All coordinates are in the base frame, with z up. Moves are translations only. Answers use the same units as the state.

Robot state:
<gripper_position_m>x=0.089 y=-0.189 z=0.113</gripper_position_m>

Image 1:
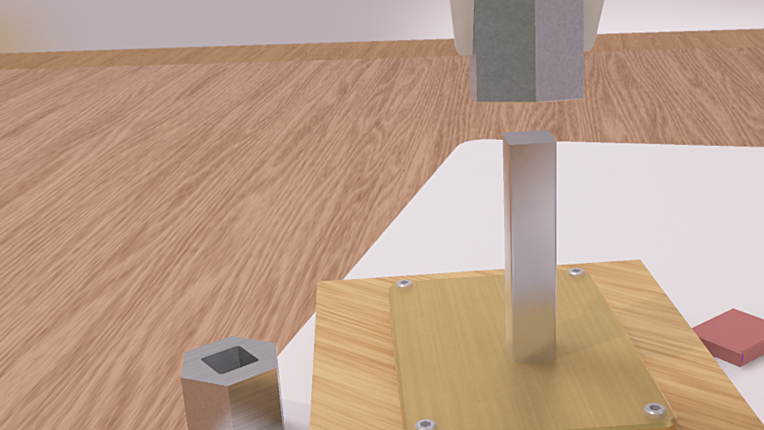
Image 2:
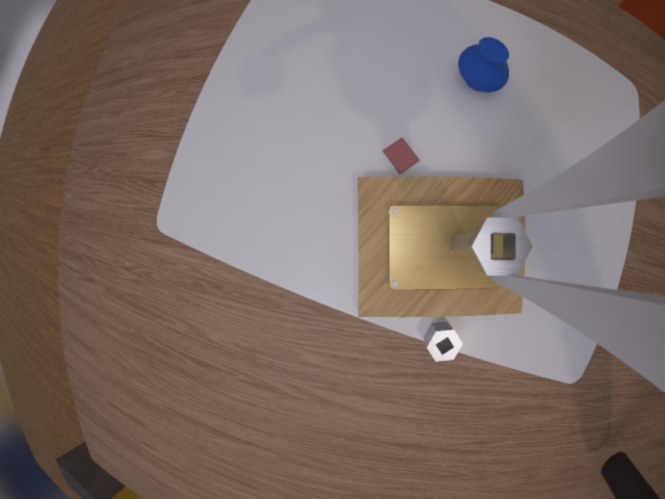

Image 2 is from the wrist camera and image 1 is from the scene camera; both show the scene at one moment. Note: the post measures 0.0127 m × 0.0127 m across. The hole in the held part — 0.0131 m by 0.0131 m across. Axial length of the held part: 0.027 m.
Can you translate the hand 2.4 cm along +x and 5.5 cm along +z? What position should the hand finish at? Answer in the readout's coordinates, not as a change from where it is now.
x=0.113 y=-0.189 z=0.168
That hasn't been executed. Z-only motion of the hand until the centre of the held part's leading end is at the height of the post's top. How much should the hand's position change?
x=0.000 y=0.000 z=-0.011
